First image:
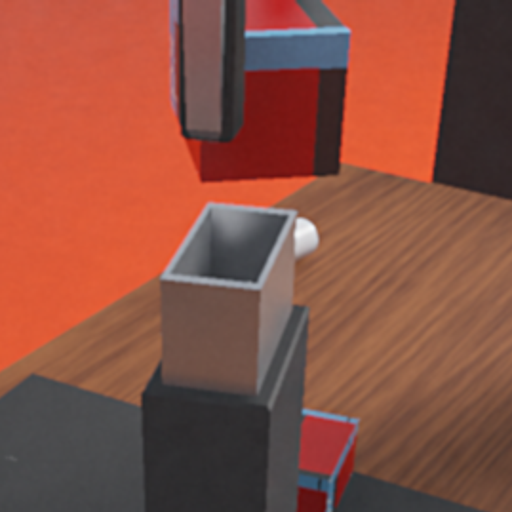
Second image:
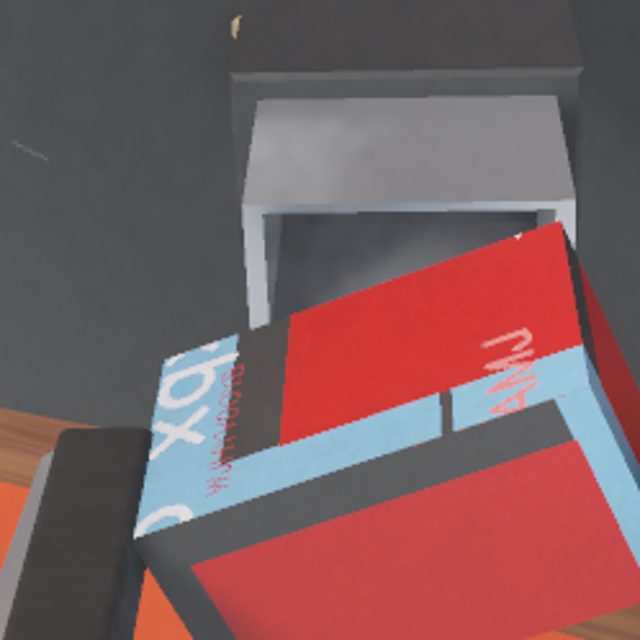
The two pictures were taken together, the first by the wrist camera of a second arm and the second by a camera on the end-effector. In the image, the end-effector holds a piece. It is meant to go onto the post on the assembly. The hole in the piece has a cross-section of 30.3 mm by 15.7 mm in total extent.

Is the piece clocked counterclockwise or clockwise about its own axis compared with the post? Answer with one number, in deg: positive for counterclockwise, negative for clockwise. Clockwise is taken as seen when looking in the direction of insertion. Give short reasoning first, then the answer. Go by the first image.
Across its leading end, its midline runs from (184, 141) to (312, 134)
Matched to the post, that would run from (186, 132) to (313, 143)
So it's rolled about 22° counterclockwise
So: 22
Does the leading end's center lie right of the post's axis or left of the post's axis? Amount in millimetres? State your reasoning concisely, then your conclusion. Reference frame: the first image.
Leading end at (249, 138), post at (232, 243)
Gap along the axis ≈ 16.5 mm
Pushed straight on, it lands at (246, 243)
Its miss has a component of 13.5 px right
Scale that way ≈ 6.37 px/mm
Offset = 13.5 / 6.37 = 2.1 mm
So: right, 2.1 mm
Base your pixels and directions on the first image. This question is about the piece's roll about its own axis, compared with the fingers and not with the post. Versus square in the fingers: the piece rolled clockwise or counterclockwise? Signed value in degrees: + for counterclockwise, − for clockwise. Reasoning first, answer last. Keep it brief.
Across its leading end, its midline runs from (184, 141) to (312, 134)
Square in the fingers, that would run from (186, 132) to (313, 143)
So it's rolled about 22° counterclockwise
So: 22
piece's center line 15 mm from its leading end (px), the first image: (252, 31)
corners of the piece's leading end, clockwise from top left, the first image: (170, 104), (290, 99), (339, 176), (200, 184)
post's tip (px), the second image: (410, 273)
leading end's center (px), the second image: (406, 379)
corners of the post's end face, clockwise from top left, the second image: (242, 205), (576, 200), (572, 339), (251, 343)
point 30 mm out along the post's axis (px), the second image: (415, 528)
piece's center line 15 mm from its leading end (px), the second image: (408, 523)
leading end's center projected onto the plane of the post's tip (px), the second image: (404, 254)
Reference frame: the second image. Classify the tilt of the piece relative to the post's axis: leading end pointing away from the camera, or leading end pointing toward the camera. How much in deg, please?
0 deg
